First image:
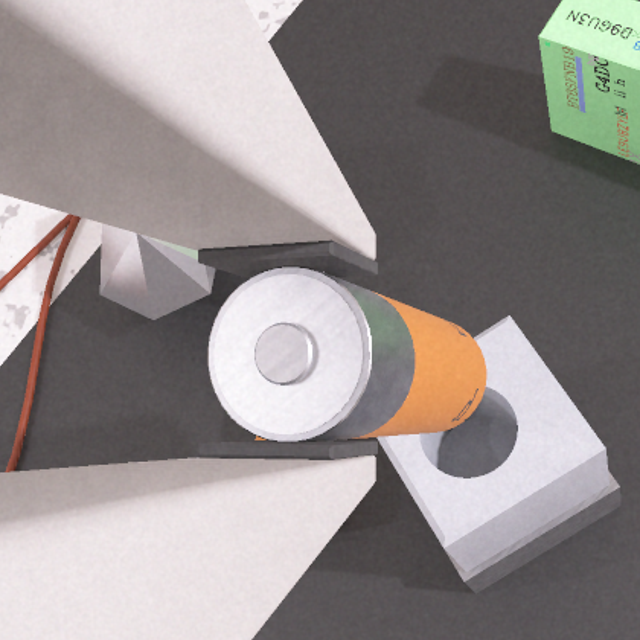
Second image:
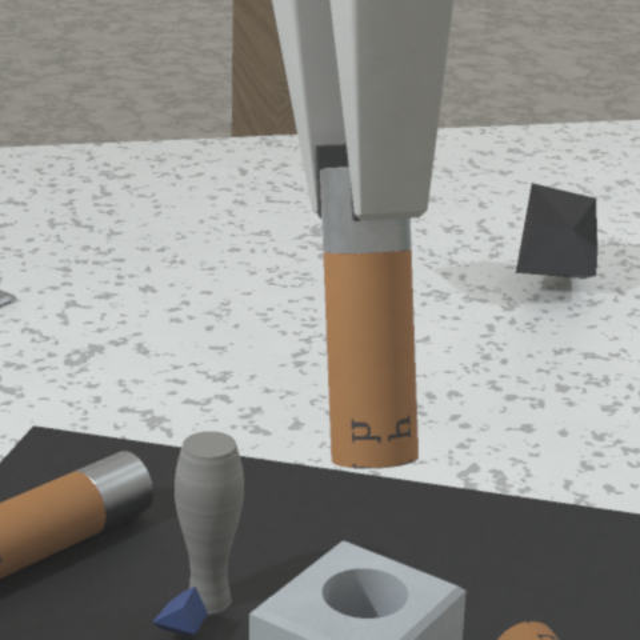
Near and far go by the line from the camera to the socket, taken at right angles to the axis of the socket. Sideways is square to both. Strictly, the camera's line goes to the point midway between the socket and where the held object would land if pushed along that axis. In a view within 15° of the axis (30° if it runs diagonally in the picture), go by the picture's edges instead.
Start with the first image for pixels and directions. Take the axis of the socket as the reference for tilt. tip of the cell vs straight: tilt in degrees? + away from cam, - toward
+15°
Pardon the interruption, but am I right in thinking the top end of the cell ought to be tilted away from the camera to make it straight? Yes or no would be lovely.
Yes
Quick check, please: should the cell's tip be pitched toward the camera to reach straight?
Yes
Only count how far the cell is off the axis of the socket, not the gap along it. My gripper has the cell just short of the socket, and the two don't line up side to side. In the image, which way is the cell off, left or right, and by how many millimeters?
Left, 1.4 mm
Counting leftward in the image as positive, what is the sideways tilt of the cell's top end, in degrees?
11°
